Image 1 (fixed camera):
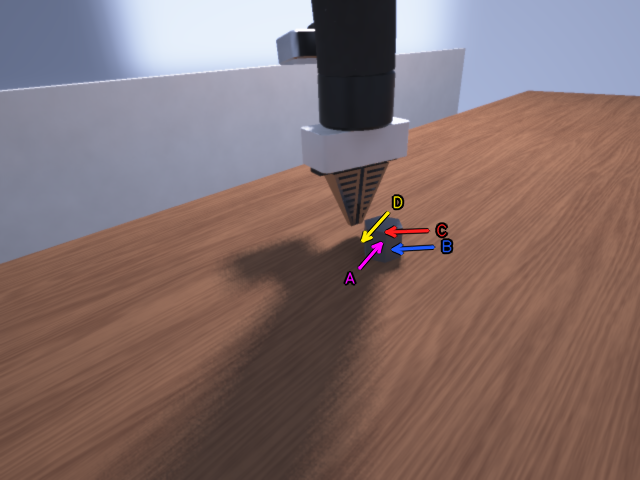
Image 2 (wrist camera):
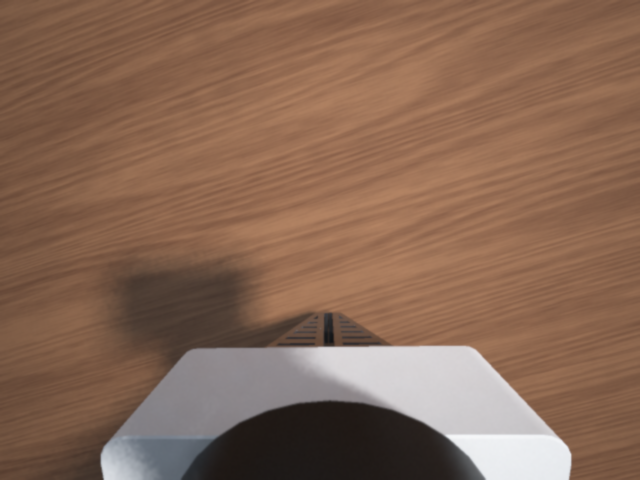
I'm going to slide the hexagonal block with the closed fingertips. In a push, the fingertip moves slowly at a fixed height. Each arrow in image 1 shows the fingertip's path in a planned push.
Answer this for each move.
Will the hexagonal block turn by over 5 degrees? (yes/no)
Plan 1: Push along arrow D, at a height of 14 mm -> yes
